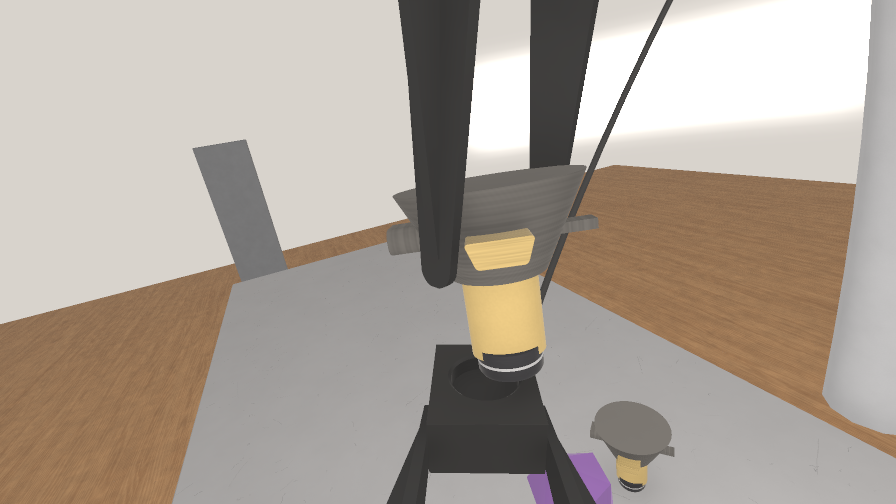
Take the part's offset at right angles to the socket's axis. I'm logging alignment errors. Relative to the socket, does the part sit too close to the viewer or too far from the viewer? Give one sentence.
It sits too close to the viewer.
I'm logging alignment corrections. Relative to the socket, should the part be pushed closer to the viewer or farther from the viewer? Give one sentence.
It should be pushed farther from the viewer.
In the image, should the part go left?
Yes
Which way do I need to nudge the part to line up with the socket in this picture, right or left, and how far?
Left, 9.2 mm
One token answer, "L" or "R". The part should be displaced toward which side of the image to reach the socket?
L
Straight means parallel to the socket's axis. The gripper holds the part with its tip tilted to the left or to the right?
The tip is tilted to the right.
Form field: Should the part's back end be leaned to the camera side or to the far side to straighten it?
The back end should be leaned 5° to the camera side.
